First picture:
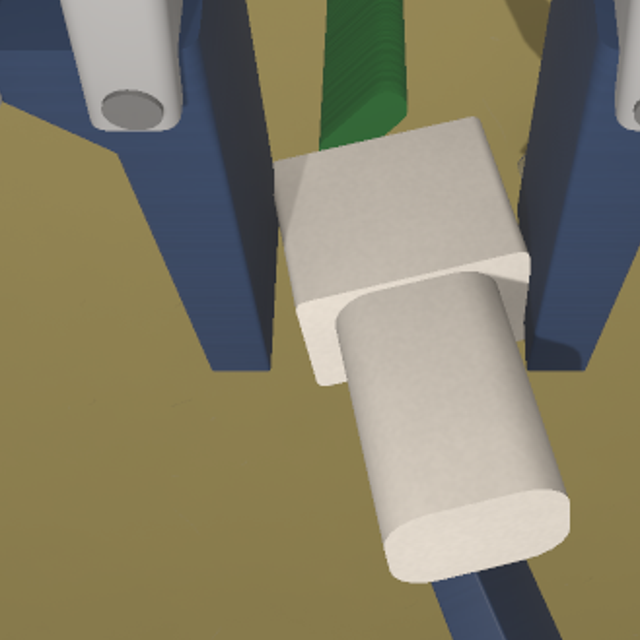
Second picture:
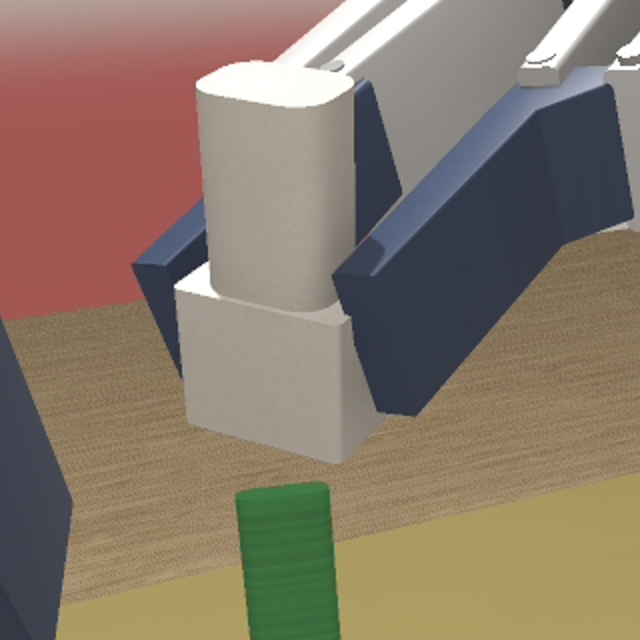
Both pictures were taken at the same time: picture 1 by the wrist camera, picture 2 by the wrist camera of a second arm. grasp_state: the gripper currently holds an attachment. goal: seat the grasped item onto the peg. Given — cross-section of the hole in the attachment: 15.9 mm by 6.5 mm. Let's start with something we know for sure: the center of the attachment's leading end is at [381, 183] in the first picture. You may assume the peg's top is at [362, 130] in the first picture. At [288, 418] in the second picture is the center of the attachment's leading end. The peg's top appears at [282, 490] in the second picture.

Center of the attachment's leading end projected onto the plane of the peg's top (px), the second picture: [294, 492]
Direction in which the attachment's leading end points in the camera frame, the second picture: [-0.01, 0.80, 0.60]
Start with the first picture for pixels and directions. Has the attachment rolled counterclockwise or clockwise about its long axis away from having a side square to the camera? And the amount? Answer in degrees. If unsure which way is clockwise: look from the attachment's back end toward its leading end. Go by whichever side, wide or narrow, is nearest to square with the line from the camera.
4° clockwise
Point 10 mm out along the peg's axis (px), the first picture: [362, 175]
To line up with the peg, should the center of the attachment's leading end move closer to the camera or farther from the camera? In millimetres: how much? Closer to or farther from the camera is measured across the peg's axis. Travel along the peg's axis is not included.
0 mm
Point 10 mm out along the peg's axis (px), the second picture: [276, 428]
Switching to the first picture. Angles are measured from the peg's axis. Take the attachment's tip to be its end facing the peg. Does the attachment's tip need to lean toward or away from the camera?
It needs to lean away from the camera.
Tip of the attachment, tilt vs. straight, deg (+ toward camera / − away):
10°
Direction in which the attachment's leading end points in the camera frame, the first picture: [-0.20, -0.75, 0.63]
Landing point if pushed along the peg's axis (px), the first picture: [381, 129]
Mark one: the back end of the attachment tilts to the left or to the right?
right
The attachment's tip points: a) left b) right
a
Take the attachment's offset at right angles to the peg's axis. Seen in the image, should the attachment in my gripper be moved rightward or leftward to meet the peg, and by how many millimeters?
Leftward, 2 mm
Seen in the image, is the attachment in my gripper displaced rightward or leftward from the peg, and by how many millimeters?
Rightward, 2 mm
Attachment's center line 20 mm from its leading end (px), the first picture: [415, 307]
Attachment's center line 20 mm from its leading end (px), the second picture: [283, 296]
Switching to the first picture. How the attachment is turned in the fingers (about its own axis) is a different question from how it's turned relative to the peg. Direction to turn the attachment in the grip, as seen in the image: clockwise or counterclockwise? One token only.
clockwise
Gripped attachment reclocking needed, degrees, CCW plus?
-6°
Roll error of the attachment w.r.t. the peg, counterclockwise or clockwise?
Clockwise
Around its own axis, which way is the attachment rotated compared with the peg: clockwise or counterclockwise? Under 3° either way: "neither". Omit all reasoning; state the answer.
Clockwise
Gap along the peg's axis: 12 mm
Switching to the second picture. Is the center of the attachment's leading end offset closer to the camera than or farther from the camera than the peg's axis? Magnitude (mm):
1 mm closer
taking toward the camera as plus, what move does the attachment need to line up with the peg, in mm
-1 mm
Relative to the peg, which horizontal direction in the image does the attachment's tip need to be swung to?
Right
